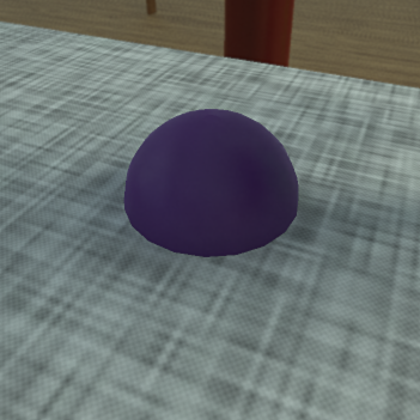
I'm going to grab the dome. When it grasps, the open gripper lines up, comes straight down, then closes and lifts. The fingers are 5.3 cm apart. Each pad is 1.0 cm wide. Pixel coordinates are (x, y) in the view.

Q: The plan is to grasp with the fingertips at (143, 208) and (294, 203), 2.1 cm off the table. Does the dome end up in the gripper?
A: No
